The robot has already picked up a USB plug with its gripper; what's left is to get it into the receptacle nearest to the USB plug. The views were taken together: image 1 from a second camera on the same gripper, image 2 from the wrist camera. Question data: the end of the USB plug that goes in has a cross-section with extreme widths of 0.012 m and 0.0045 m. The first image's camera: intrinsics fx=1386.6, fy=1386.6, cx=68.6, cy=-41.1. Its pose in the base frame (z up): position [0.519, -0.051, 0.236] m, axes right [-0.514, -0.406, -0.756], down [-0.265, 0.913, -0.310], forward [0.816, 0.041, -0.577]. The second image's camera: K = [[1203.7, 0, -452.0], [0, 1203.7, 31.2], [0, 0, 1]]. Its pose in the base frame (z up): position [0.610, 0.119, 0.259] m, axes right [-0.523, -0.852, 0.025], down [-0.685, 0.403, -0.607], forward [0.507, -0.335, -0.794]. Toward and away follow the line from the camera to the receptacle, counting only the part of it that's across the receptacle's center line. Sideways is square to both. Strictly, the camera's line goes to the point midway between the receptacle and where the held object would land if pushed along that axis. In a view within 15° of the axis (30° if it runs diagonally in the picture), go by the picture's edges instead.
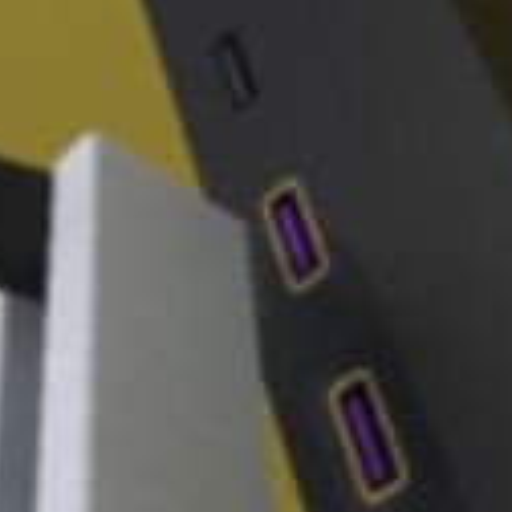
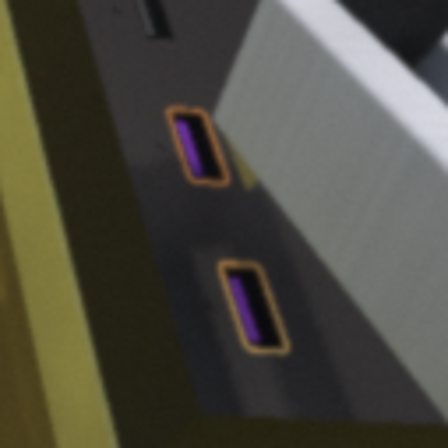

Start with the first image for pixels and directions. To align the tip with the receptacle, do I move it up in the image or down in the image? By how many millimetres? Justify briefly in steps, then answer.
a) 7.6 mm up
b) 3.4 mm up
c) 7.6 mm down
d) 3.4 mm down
Tip at (246, 285), receptacle at (294, 234)
Gap along the axis ≈ 12.0 mm
Pushed straight in, it lands at (311, 302)
Its miss has a component of 60.9 px down in the image
Scale that way ≈ 8.05 px/mm
Offset = 60.9 / 8.05 = 7.6 mm
Final answer: a
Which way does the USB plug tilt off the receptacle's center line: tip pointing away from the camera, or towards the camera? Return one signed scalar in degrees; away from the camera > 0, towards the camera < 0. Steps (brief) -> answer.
Tip at (246, 285)
30 mm back along its center line: (53, 236)
If it were straight, that would be at (53, 236)
The difference has a component of 0.0 px away from the camera
At about 5.81 px/mm, that's 0.0 / 5.81 = 0.0 mm
Its tail end leans asin(0.0 / 30) = 0° that way
Final answer: 0
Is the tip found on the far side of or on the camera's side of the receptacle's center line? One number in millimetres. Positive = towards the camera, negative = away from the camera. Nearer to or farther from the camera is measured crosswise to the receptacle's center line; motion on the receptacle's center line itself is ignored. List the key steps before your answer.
The first image: tip at (246, 285), receptacle at (294, 234)
The second image: tip at (246, 155), receptacle at (197, 145)
Let g be the gap along the axis, d the offset away from the first image's camera, and s the offset downward in the first image
s ≈ 7.6 mm
In the first image it looks 3.9 mm out along the axis: 0.68 g + 0.74 d - 0.02 s = 3.9
In the second image it looks 5.7 mm across the axis (right is positive): -1.0 d + 0.05 s = 5.7
Solving: g = 11.7 mm, d = -5.3 mm
Final answer: 5.3
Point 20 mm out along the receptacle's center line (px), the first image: (183, 201)
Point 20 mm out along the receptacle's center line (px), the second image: (260, 71)
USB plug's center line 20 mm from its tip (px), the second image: (321, 75)
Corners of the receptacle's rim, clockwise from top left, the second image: (169, 111), (202, 112), (226, 181), (192, 180)
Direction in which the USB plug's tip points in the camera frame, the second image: [-0.02, 0.61, 0.79]
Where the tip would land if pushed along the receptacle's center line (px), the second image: (208, 197)
